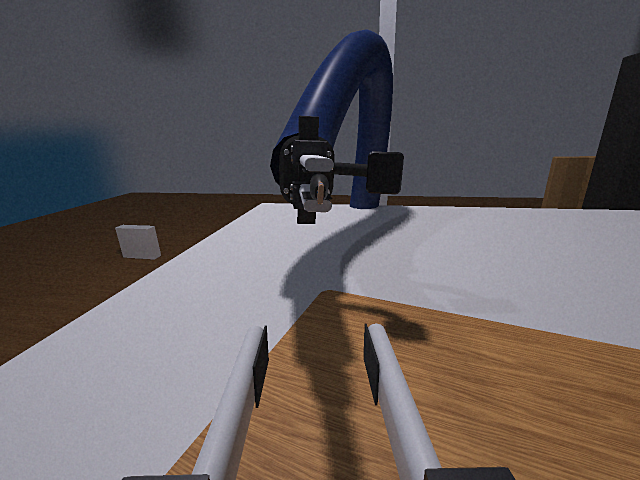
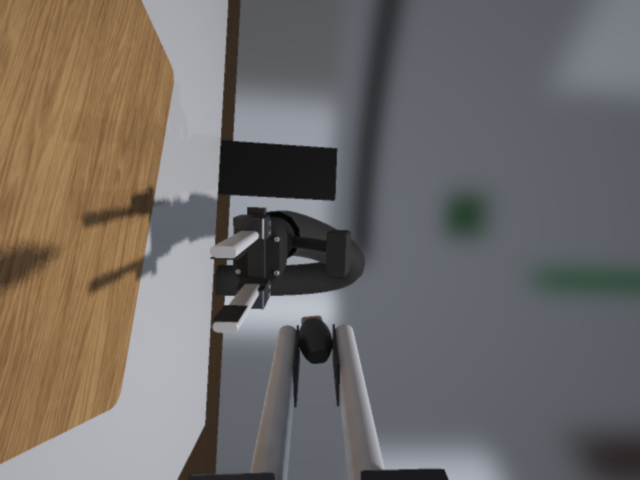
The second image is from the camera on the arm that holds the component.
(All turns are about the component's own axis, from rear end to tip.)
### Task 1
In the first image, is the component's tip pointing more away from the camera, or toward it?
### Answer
toward

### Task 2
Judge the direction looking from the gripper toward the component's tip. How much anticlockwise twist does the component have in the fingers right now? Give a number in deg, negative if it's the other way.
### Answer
2.2

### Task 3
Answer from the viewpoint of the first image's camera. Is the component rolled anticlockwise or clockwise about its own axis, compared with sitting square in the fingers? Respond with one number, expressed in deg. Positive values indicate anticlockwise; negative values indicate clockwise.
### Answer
-2.2
